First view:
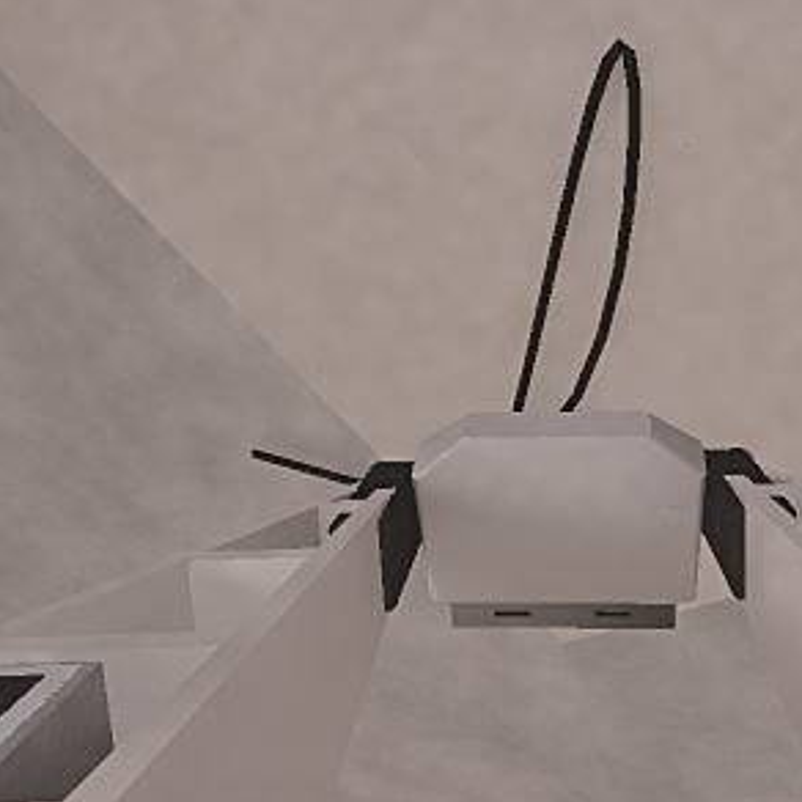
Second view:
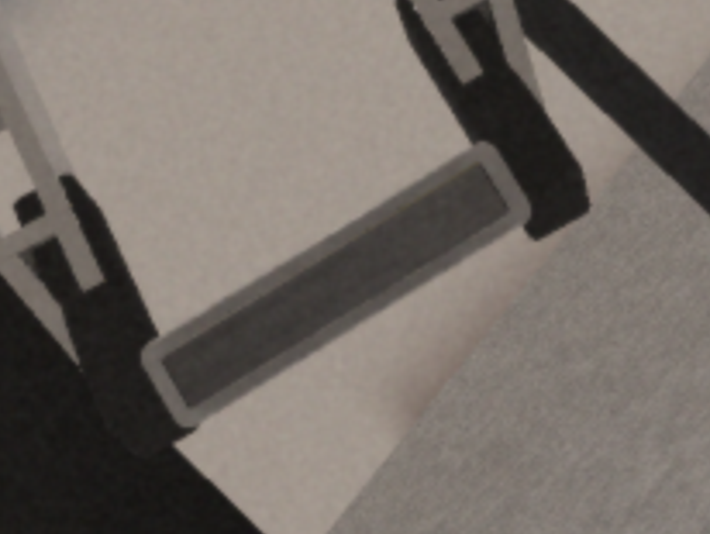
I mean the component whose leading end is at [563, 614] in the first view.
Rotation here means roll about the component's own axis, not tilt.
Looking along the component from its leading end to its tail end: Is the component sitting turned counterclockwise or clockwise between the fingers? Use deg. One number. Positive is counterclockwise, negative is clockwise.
2.6
